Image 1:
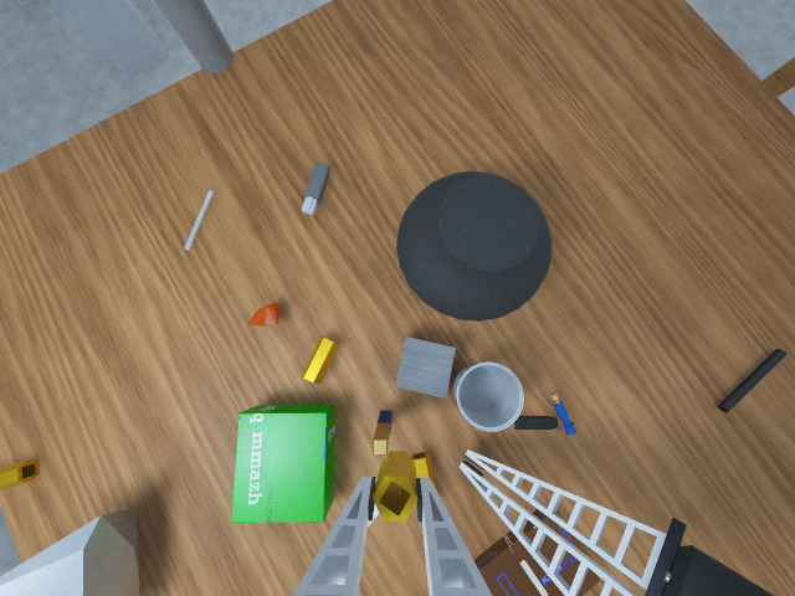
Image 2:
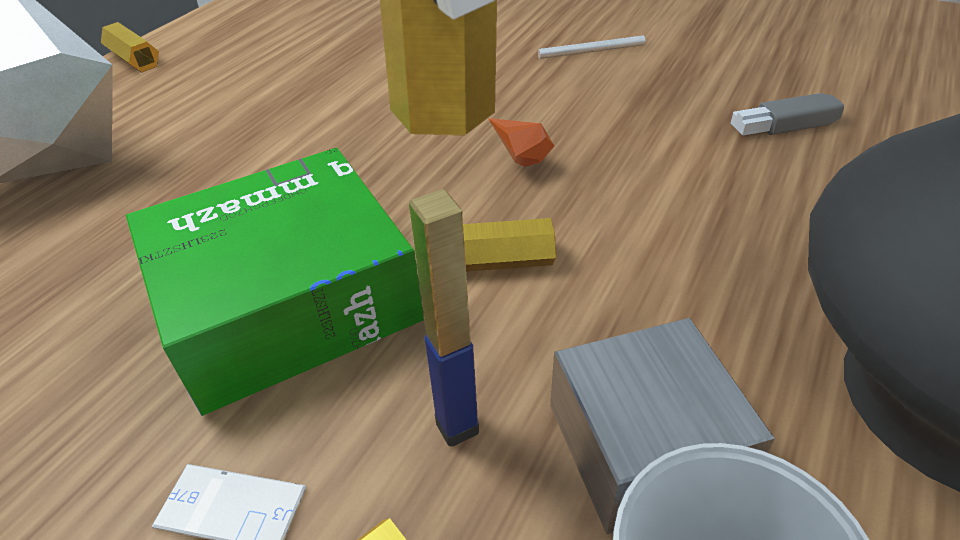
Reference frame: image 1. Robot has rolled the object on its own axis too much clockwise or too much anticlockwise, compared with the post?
clockwise
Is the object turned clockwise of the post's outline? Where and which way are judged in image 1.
Yes.
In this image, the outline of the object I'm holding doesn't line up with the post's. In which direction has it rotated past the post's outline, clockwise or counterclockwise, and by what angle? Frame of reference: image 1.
Clockwise, 31°.
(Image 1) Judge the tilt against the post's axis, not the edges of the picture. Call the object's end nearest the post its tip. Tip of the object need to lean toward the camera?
Yes
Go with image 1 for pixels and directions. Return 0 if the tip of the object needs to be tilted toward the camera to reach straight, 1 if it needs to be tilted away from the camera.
0
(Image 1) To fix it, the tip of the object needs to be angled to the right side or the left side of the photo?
It needs to be angled to the left side.
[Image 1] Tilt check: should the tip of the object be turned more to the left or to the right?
left
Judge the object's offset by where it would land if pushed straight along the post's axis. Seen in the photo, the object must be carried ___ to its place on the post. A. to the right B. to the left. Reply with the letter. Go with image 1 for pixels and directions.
B
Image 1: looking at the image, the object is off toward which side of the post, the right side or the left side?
the right side
